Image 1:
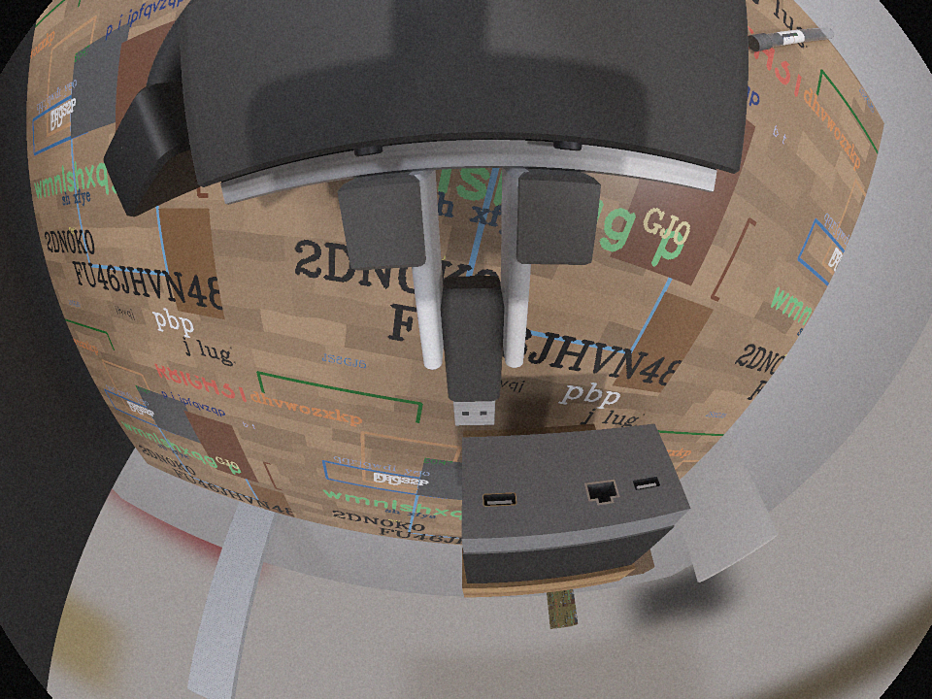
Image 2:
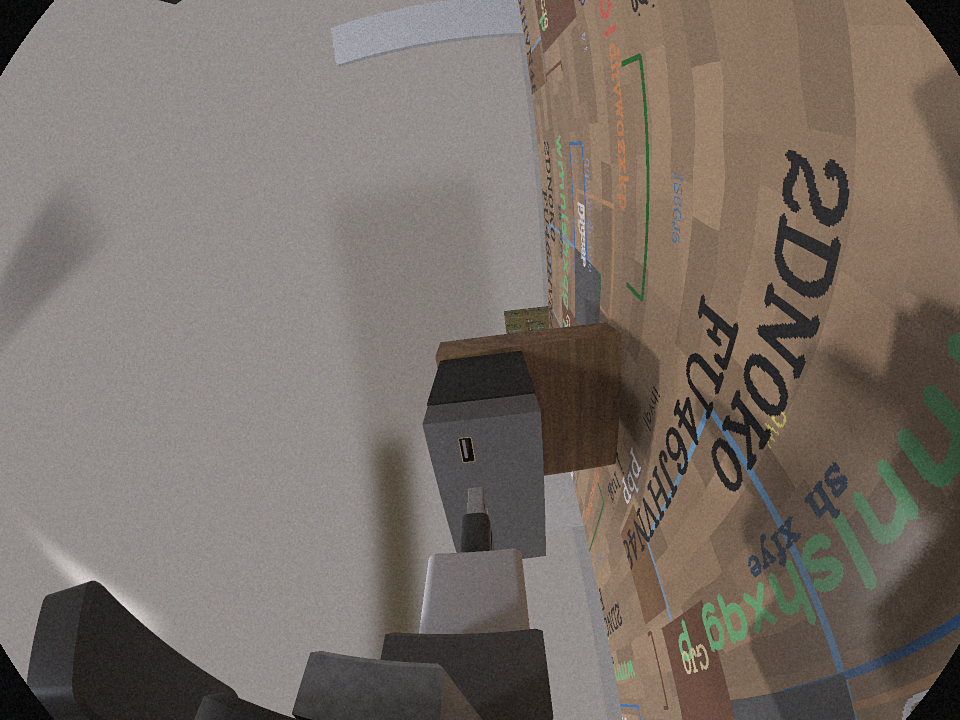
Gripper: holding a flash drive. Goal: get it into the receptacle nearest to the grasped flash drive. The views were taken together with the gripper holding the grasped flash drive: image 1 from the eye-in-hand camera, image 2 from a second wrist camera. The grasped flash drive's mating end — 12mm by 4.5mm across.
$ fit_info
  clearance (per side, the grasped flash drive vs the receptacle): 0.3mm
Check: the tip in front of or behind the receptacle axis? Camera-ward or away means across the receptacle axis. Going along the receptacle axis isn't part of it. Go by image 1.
behind
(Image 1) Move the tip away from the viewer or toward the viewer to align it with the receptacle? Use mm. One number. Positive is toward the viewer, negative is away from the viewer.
5.6
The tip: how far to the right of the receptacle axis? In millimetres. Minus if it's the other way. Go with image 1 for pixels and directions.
-9.5
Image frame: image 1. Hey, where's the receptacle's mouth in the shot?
[499, 499]
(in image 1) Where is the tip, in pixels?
[474, 420]
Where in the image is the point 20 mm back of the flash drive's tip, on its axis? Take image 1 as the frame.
[473, 371]
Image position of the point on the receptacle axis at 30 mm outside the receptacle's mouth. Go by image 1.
[503, 457]
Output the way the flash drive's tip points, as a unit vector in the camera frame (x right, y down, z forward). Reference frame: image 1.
[0.03, 0.80, 0.61]
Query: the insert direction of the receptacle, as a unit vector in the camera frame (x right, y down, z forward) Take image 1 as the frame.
[0.04, 0.80, 0.61]
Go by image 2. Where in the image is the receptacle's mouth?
[466, 450]
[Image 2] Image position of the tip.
[478, 500]
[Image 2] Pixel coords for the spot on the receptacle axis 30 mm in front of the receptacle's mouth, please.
[464, 497]
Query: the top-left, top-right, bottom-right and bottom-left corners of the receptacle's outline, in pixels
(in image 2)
[458, 438], [470, 437], [474, 461], [463, 462]
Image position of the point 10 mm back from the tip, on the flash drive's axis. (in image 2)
[477, 524]
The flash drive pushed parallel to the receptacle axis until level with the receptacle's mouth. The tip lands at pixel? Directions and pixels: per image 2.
[478, 430]
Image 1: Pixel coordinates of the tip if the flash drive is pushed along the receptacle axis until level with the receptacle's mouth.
[476, 486]
